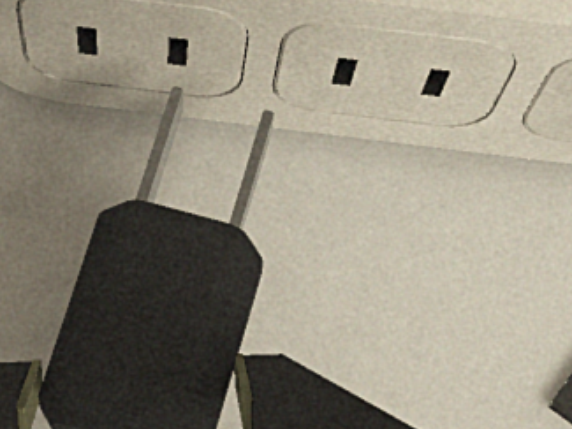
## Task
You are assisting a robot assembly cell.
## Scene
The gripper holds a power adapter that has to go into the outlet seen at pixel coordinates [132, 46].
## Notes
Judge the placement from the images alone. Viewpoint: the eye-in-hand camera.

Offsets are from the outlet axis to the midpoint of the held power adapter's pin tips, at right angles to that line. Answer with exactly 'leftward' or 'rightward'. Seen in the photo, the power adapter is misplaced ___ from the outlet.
rightward
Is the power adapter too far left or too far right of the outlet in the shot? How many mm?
Right, 13.5 mm
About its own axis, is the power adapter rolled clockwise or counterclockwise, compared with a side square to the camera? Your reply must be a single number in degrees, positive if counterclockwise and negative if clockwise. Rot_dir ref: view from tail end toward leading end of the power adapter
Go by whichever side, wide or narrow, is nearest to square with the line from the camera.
6.7
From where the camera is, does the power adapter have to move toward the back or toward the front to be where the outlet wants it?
back
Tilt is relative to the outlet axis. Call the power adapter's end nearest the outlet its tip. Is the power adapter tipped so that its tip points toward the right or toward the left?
Its tip points toward the right.
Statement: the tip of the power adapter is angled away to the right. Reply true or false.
true
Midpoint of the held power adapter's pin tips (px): (223, 108)
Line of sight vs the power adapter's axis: 63.3°
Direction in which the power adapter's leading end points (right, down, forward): [0.28, -0.92, 0.28]
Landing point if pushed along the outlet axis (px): (230, 52)
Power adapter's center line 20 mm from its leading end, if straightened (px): (206, 244)
